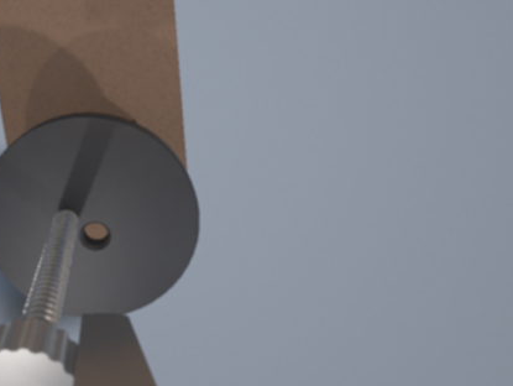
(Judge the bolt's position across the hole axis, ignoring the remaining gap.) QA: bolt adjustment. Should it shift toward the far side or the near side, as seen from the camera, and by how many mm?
Far side, 3.2 mm
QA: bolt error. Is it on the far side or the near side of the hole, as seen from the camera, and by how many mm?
Near side, 3.2 mm
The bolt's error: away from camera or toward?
Toward the camera.
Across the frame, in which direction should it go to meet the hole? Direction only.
right
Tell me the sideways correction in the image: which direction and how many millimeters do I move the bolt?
Right, 7.8 mm
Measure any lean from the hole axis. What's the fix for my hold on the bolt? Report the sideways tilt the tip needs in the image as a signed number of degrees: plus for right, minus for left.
3°
